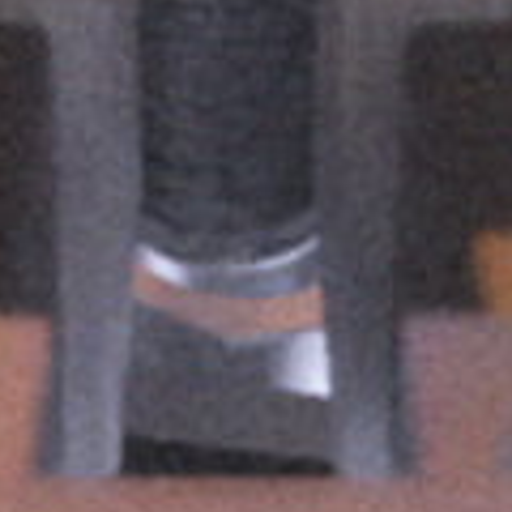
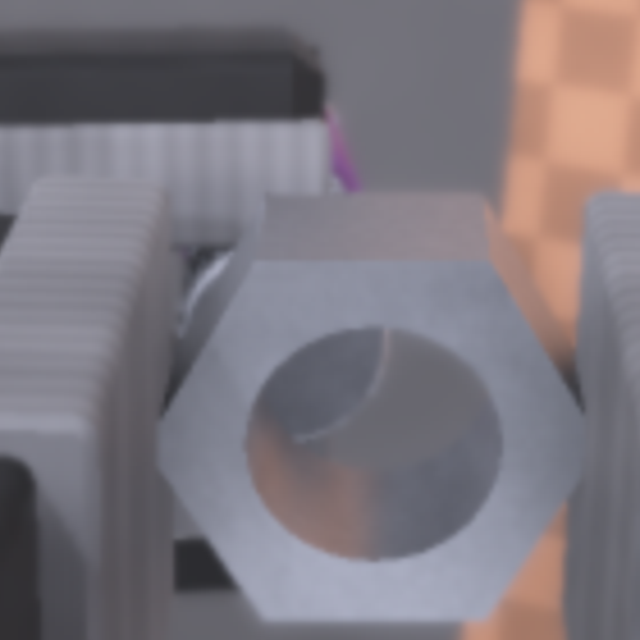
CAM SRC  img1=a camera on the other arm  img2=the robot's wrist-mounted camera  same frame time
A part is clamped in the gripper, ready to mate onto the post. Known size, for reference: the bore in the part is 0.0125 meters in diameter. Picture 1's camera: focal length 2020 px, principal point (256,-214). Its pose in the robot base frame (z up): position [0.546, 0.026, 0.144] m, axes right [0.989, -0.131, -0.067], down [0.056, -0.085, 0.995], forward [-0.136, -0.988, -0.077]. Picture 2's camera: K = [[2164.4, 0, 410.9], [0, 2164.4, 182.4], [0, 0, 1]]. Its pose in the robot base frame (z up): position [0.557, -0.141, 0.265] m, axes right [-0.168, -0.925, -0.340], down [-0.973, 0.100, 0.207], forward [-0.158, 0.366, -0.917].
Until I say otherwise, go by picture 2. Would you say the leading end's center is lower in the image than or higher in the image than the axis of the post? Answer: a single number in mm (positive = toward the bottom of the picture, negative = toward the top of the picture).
0

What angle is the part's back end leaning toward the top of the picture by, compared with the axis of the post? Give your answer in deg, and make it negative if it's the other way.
-10.2

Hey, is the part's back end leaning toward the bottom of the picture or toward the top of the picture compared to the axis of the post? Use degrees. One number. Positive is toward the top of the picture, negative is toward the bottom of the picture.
-10.2

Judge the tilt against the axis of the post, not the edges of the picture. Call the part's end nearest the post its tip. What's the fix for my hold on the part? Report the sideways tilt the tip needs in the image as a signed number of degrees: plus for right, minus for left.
-4.2°

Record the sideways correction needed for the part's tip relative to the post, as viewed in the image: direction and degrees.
Left, 4.2°

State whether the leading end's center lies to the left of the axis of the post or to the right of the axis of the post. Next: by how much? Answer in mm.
Right, 5 mm

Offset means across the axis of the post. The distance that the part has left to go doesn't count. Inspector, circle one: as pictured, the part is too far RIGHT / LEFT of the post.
Right
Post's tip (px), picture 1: (228,218)
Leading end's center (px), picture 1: (225,243)
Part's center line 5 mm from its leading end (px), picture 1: (210,316)
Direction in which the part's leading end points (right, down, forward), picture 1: [0.18, -0.95, -0.27]
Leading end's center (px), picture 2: (375,362)
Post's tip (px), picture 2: (285,342)
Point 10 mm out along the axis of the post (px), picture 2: (290,385)
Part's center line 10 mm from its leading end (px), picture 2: (374,444)
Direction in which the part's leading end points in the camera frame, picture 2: [-0.01, -0.32, 0.95]
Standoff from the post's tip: 5 mm
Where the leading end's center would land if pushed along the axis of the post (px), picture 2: (370,343)
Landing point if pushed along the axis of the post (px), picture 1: (225,175)

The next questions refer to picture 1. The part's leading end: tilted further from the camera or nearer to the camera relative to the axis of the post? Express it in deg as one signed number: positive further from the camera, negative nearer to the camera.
4.4

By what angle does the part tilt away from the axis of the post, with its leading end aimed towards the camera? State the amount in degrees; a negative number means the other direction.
-4.4
